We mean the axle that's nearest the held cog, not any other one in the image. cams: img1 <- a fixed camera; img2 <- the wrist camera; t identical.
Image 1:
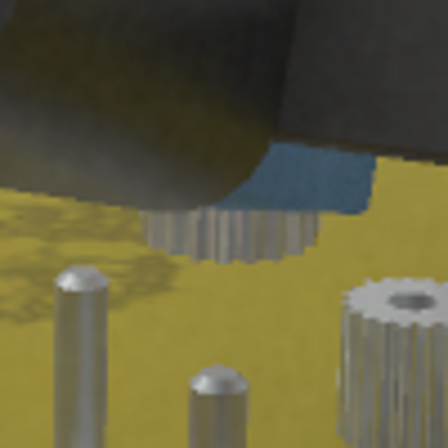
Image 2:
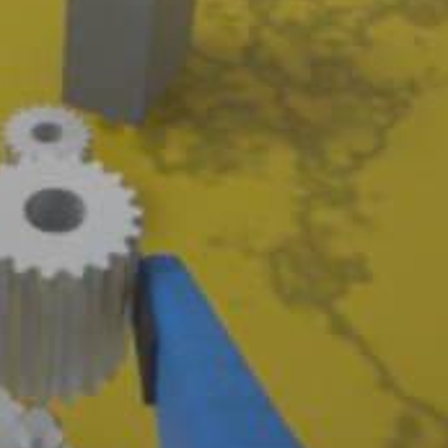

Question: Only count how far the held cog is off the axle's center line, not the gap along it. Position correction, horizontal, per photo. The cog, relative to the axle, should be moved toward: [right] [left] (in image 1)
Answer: Left
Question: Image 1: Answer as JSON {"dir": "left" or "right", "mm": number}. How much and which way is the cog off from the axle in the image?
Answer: {"dir": "right", "mm": 0.8}
